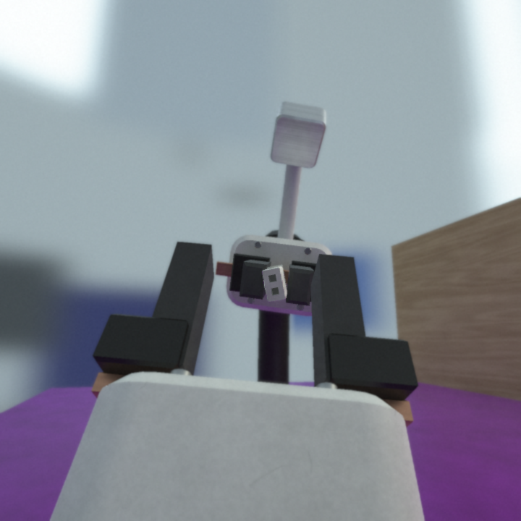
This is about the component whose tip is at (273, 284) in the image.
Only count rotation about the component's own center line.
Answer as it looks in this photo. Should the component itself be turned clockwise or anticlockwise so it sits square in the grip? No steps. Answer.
Clockwise

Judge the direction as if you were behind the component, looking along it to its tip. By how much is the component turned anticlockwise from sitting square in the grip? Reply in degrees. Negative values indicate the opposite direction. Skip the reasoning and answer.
-18

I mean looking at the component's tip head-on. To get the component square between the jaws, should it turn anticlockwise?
No
